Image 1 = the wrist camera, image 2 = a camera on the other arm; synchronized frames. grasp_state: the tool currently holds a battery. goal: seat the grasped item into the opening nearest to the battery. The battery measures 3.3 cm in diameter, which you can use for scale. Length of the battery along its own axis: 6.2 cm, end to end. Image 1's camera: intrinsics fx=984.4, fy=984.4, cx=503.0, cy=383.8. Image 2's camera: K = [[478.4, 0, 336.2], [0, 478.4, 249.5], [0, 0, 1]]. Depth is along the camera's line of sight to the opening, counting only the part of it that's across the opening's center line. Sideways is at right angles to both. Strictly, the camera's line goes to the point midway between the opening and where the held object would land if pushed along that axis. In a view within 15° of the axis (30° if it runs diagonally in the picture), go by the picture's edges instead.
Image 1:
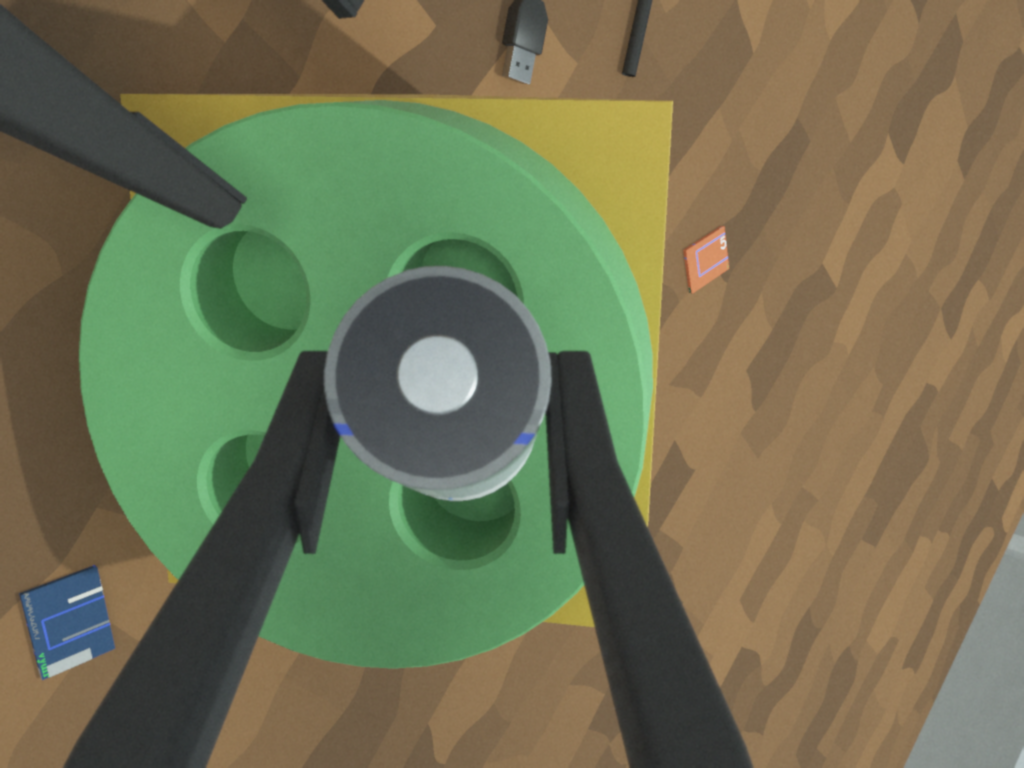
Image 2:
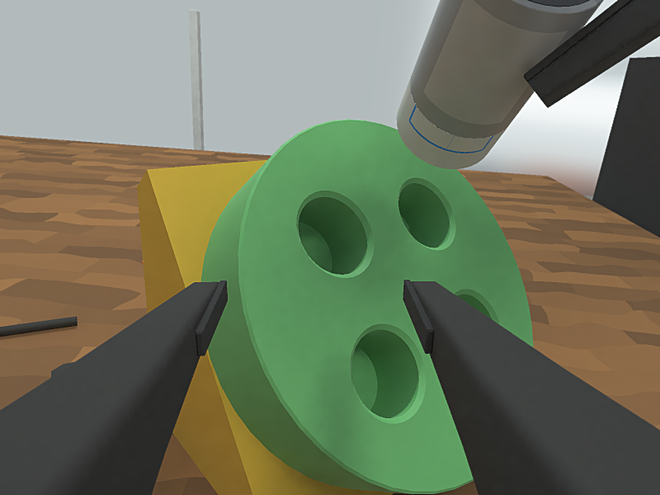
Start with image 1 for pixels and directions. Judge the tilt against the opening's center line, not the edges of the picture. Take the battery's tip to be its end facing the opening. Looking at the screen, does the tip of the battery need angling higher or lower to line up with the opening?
Higher
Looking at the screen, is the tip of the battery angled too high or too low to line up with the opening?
Too low
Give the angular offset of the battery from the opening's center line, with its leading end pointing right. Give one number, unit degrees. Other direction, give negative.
-9.4
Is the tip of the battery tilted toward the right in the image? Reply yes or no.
no
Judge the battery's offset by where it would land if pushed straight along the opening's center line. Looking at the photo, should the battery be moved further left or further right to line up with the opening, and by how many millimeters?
Further left, 14 mm
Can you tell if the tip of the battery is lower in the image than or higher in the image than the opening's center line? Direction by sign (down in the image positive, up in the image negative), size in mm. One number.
+12
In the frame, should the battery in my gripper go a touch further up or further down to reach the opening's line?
up
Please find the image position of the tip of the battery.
[457, 420]
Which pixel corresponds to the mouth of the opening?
[453, 304]
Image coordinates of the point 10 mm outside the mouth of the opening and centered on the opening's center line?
[444, 312]
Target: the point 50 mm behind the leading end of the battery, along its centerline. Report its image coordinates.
[442, 386]
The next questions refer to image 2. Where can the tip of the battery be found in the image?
[445, 126]
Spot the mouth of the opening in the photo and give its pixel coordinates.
[337, 233]
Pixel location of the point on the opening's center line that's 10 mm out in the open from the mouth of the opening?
[351, 223]
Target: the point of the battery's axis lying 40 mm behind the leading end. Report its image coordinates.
[497, 31]
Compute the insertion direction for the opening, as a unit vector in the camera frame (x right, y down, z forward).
[-0.56, 0.33, 0.76]
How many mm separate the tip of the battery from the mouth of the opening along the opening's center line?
57 mm
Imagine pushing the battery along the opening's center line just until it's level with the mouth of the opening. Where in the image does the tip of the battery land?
[345, 197]
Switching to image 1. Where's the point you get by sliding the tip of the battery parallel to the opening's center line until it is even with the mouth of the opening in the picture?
[506, 350]
